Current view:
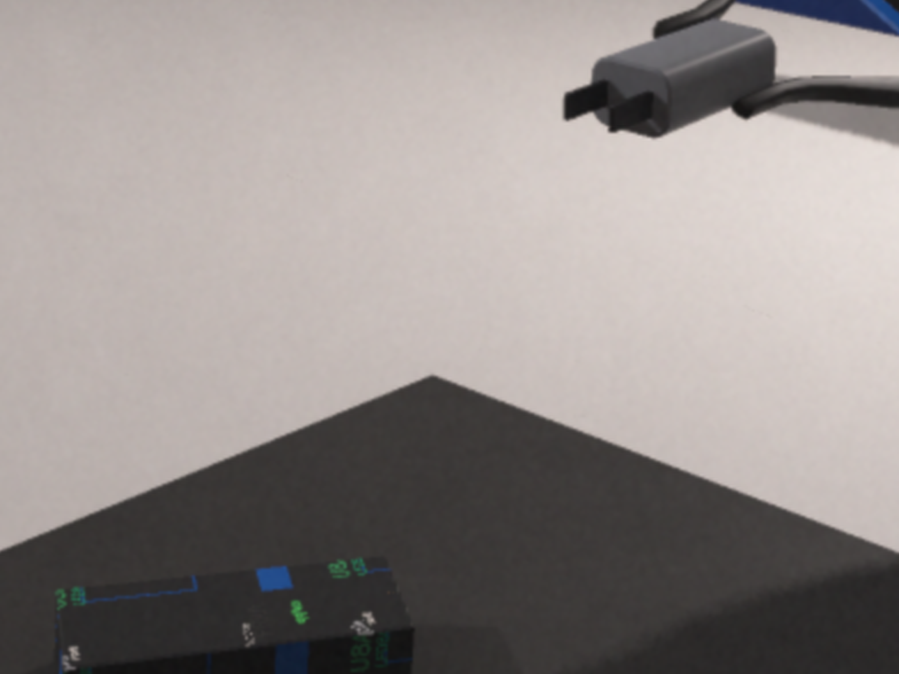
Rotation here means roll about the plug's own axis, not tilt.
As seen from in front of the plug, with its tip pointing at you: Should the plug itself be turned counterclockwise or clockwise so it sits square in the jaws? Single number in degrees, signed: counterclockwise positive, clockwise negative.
-29
